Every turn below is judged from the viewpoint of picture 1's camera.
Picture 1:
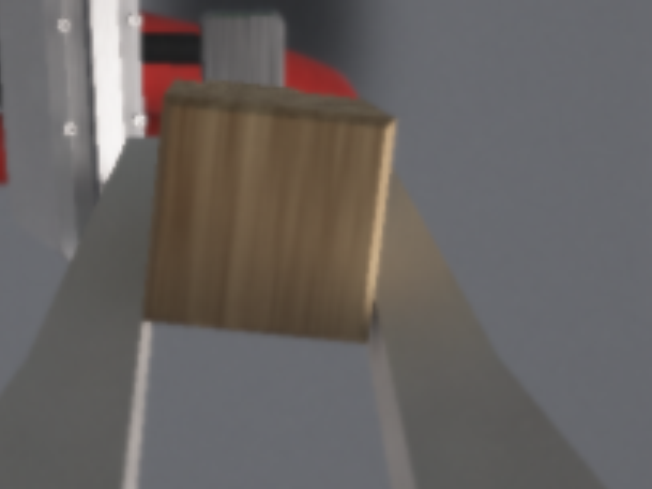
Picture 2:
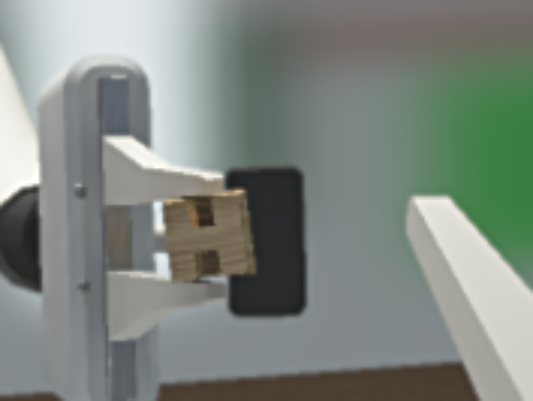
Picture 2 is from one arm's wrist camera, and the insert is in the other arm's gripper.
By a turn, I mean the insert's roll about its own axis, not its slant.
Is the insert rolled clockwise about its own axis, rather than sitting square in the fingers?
yes
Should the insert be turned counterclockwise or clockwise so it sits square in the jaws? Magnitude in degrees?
5.9° counterclockwise
